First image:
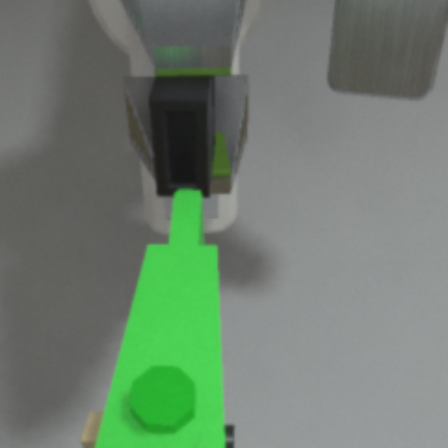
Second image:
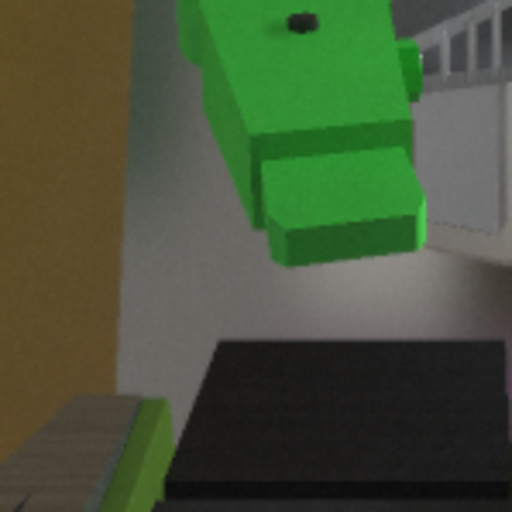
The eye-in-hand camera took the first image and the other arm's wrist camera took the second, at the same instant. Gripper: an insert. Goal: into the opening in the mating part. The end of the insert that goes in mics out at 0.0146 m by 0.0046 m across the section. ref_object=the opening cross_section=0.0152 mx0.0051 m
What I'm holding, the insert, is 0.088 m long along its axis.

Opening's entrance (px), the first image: [180, 151]
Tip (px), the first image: [191, 214]
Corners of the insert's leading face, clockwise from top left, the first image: [178, 189], [200, 190], [203, 237], [182, 236]
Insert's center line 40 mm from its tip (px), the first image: [173, 423]
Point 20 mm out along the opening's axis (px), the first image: [170, 204]
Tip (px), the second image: [353, 240]
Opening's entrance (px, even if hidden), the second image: [364, 403]
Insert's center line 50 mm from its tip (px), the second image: [299, 61]
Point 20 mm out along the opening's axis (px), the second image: [386, 266]
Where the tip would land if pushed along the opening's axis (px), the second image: [325, 363]
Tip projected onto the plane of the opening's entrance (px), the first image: [198, 165]

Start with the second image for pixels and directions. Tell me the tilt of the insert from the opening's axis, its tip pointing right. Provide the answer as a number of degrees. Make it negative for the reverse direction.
+14

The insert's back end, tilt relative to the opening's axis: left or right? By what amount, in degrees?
Left, 14°

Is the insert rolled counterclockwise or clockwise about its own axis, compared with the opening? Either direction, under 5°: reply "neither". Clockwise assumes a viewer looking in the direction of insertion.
neither

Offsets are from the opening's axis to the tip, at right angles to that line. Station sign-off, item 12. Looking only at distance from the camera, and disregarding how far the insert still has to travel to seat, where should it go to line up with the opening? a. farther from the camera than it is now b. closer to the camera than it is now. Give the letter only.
a

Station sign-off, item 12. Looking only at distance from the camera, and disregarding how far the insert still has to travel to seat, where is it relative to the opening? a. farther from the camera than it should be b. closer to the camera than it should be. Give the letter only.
b

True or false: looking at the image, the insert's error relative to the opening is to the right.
False

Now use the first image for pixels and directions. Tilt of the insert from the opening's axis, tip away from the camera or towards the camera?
Towards

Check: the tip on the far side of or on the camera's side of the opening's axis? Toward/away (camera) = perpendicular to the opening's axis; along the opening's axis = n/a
Far side

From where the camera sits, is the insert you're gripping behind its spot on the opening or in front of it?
Behind
